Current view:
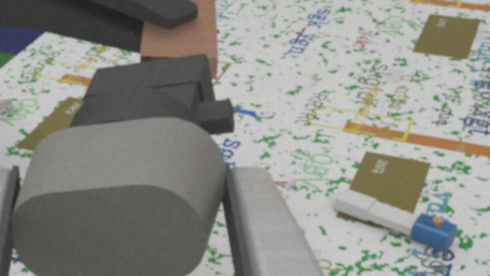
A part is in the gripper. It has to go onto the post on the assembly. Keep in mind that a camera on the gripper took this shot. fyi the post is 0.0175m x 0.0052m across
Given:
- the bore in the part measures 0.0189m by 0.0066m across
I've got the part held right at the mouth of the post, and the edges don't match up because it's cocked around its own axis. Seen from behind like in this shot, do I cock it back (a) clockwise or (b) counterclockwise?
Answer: a
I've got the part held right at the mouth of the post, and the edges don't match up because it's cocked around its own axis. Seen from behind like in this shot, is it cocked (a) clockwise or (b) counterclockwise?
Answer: b
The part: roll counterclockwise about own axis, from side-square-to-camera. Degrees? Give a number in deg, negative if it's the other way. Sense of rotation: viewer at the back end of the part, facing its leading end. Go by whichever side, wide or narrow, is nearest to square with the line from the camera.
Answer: 28.4
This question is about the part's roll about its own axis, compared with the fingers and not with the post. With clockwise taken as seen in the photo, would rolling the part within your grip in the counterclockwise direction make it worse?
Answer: Yes
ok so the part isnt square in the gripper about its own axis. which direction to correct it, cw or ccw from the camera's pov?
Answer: cw
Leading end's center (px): (156, 86)
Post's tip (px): (178, 67)
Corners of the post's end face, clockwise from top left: (139, 55), (218, 58), (216, 79), (139, 76)
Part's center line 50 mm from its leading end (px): (111, 223)
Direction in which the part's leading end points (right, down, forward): [0.17, -0.56, 0.81]
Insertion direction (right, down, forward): [0.06, -0.57, 0.82]
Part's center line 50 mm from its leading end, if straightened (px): (144, 226)
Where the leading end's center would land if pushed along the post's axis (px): (157, 66)
